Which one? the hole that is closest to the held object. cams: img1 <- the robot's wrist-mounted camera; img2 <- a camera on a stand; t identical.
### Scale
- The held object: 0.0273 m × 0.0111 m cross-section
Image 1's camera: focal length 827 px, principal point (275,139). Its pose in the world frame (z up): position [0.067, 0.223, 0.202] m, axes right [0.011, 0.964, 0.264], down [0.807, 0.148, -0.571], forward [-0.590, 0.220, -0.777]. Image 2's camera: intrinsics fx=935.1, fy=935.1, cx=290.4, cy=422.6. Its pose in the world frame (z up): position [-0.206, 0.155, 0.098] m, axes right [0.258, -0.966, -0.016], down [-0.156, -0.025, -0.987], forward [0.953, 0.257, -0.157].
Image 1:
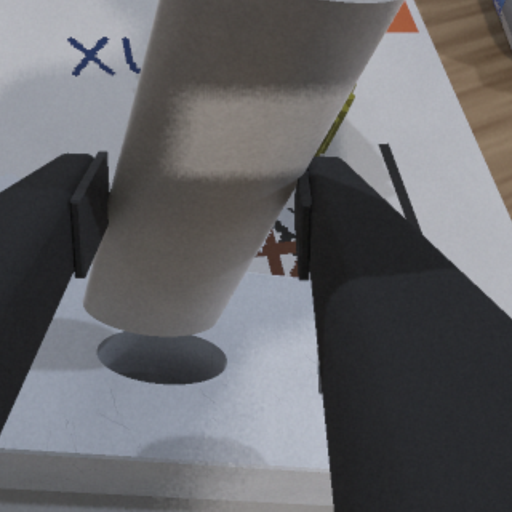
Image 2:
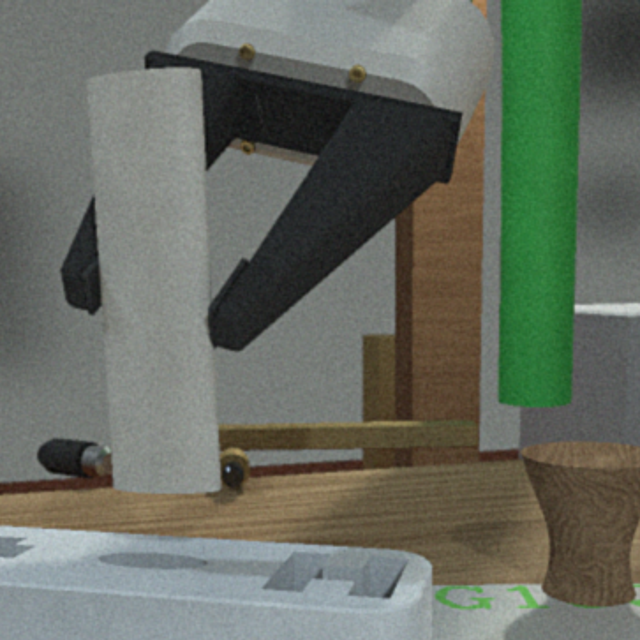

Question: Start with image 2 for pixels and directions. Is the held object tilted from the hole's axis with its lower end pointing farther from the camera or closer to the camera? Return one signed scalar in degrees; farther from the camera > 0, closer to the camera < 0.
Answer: -1
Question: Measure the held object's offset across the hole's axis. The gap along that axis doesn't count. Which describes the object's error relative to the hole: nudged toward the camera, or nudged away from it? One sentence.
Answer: It's nudged toward the camera.
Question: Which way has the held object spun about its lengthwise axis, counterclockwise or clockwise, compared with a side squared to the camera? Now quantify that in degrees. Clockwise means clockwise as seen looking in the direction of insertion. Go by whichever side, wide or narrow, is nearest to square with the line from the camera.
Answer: Clockwise, 24 deg
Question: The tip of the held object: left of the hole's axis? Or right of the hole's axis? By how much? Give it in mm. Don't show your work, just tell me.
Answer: Right, 4.2 mm
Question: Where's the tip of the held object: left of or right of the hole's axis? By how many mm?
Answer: Right, 4.2 mm
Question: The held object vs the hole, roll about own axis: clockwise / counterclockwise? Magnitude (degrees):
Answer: 0 deg
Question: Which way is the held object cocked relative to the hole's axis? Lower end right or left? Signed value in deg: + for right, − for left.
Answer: 1
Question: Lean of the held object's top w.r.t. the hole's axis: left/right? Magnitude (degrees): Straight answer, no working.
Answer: Left, 1 deg
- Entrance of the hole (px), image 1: (163,356)
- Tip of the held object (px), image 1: (151,309)
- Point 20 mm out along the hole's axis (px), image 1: (179,319)
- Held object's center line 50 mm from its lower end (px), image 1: (207,175)
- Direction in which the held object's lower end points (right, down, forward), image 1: [-0.28, 0.57, 0.77]
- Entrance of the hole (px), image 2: (152,560)
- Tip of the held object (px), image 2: (166,488)
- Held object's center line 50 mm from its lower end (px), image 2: (154,276)
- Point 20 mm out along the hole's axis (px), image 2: (149,481)
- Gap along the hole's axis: 18.9 mm
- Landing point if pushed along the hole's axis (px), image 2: (169,564)
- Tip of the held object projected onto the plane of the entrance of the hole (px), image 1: (139,345)
